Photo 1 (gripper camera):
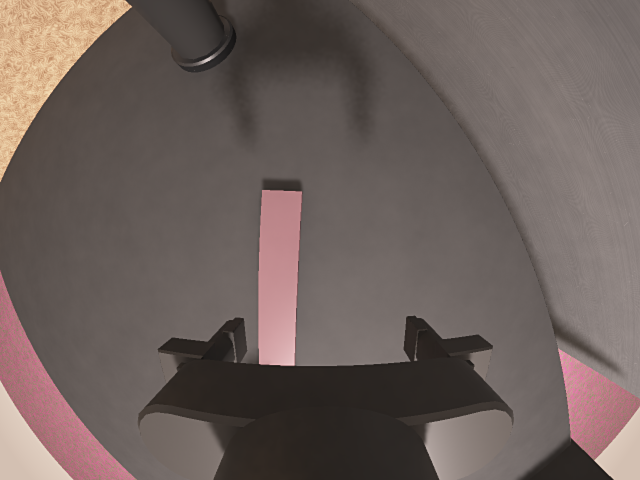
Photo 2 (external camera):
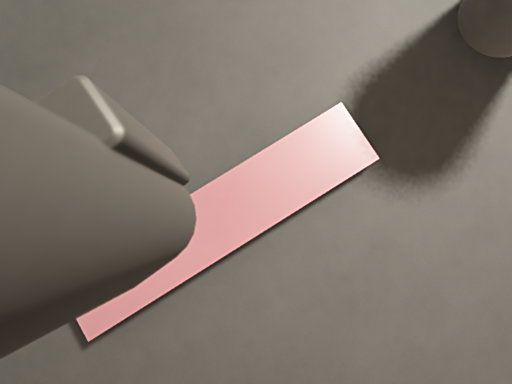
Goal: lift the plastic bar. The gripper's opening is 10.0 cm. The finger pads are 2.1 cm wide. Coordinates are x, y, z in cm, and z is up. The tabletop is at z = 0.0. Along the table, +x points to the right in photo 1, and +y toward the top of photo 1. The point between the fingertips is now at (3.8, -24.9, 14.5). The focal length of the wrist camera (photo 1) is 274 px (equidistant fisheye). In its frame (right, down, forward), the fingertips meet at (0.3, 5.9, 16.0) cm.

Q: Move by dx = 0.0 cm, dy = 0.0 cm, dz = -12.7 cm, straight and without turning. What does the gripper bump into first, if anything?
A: Nothing

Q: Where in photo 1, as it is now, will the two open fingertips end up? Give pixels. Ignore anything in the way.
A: (278, 286) and (371, 285)
